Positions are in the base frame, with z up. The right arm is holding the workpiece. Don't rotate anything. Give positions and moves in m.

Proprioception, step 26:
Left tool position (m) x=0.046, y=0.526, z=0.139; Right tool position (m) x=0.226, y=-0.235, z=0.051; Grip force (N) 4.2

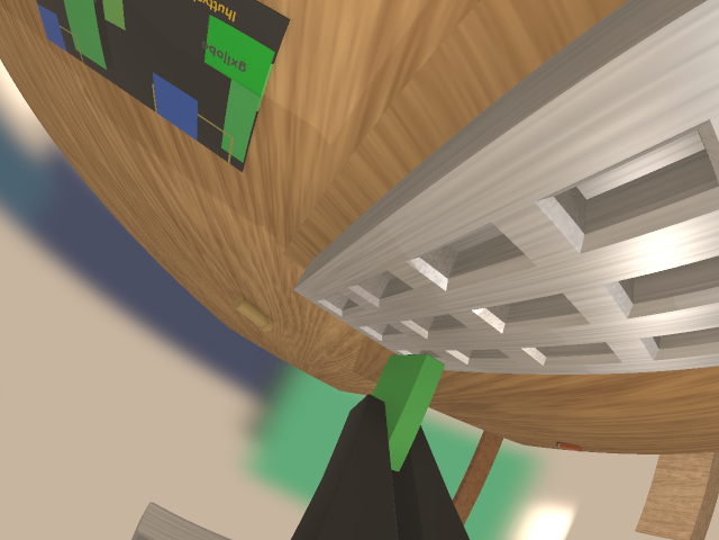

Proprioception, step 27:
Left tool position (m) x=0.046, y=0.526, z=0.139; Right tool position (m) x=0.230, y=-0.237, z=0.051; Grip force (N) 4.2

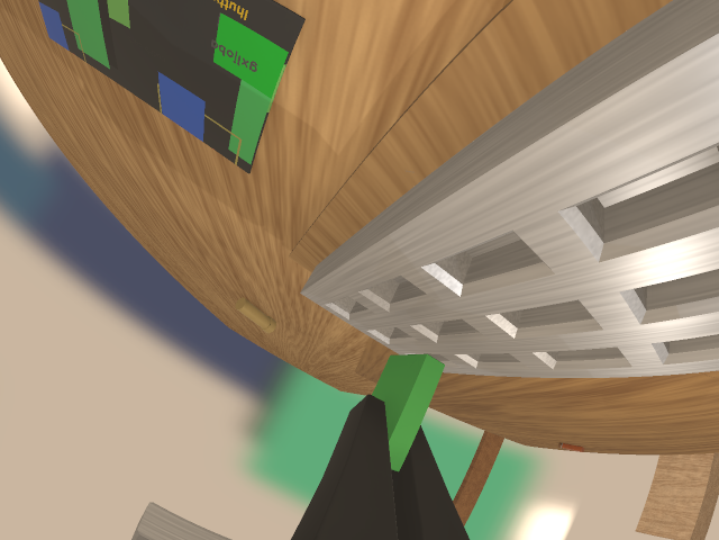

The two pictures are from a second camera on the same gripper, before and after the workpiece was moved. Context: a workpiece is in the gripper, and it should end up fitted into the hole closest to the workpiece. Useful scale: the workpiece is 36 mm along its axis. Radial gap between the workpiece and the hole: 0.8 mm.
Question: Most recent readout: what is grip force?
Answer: 4.2 N
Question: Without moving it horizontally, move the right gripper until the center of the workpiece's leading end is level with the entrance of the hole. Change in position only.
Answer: x=0.000, y=0.000, z=-0.011
